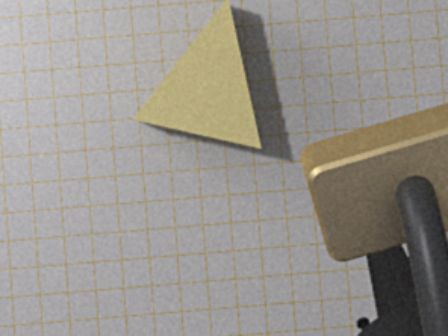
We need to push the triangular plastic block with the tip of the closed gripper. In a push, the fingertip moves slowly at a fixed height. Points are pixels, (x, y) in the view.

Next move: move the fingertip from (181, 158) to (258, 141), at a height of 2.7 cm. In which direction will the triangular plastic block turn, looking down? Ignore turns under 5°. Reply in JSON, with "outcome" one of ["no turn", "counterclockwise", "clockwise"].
{"outcome": "counterclockwise"}
